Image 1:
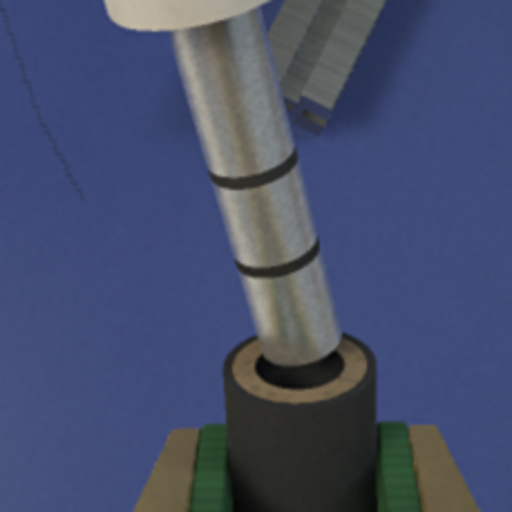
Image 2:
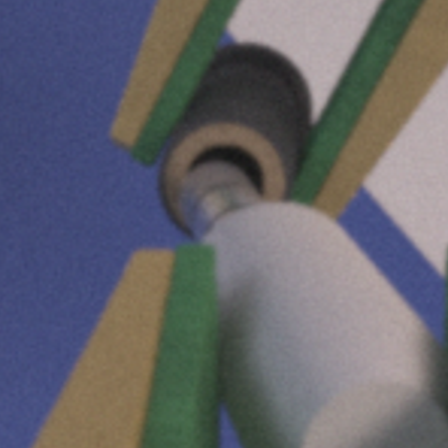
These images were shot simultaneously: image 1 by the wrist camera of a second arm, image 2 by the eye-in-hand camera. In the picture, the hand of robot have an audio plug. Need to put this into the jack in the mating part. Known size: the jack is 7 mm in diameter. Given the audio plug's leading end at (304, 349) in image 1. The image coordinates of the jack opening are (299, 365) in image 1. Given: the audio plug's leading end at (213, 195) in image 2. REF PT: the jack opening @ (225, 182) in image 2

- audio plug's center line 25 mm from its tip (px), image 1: (224, 56)
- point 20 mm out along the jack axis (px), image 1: (290, 121)
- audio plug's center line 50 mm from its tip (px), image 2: (332, 384)
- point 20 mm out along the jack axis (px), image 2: (210, 237)
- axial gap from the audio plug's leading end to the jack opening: 0.5 mm
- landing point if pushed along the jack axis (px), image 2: (214, 194)
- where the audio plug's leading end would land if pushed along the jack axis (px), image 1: (304, 355)

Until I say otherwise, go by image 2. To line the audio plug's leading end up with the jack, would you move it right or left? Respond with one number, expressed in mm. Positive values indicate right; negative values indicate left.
1.0

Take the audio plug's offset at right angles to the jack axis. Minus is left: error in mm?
-1.0 mm

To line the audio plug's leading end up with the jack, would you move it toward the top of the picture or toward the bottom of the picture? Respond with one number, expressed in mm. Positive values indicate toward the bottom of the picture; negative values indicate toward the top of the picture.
-1.1

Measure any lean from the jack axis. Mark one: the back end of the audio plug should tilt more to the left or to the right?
left
